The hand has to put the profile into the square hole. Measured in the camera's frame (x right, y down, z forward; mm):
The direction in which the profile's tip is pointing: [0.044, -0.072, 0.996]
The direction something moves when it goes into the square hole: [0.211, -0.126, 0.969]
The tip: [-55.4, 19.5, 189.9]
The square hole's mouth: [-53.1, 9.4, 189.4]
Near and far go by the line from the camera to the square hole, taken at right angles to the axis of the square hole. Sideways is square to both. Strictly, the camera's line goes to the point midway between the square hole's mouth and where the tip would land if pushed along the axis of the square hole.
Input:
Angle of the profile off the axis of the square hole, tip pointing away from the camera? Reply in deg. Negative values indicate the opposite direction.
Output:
10
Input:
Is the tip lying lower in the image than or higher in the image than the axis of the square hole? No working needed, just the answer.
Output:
Lower
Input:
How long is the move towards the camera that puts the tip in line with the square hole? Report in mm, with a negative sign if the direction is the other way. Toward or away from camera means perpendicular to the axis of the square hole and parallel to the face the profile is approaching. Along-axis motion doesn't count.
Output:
5.9
